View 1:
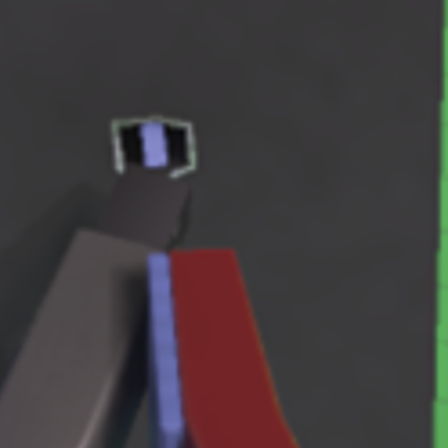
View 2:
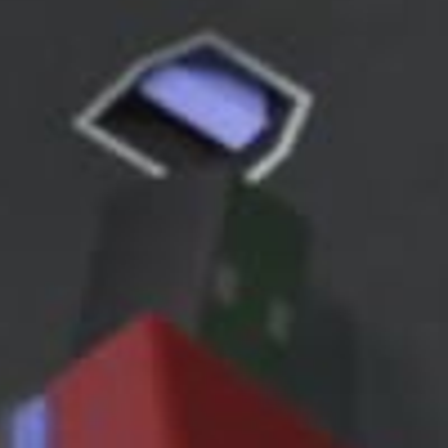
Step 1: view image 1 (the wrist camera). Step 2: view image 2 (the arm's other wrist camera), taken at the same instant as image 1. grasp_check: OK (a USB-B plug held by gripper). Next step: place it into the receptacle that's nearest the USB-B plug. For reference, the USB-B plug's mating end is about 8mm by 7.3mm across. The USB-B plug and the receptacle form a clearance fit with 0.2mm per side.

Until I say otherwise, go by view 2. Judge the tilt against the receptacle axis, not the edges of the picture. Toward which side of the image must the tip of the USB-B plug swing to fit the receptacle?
Left

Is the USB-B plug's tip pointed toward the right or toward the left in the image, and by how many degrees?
Toward the right, 14°

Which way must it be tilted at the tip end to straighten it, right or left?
left

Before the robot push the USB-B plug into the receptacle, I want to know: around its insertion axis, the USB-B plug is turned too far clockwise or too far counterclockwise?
Too far clockwise

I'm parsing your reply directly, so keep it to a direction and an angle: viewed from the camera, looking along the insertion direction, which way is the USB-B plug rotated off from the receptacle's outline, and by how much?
clockwise 5°

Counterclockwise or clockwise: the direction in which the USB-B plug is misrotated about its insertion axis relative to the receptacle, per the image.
clockwise

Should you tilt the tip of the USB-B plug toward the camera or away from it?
away

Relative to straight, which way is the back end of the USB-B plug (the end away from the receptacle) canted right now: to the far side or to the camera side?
Far side
